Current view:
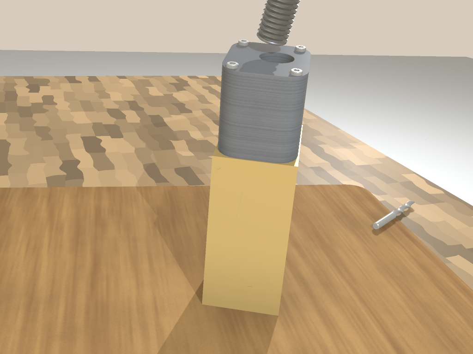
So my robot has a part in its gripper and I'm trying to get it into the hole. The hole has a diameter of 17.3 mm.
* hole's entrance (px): x=276, y=57
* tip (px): x=271, y=39
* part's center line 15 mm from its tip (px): x=280, y=10
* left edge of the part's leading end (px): x=257, y=35
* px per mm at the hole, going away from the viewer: 0.6
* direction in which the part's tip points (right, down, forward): [-0.25, 0.79, 0.56]
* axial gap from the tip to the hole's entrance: 6 mm
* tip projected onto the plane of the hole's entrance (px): x=270, y=51
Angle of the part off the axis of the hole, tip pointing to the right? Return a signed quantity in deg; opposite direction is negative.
-11.0
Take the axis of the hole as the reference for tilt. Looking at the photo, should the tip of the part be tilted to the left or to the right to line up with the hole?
To the right.
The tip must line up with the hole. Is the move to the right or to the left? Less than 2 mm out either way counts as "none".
right
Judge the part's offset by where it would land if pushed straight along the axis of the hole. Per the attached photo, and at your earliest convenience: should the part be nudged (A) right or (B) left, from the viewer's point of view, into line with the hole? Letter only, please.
A
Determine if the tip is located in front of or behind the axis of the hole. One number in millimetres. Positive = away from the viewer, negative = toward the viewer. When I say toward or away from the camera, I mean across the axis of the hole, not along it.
9
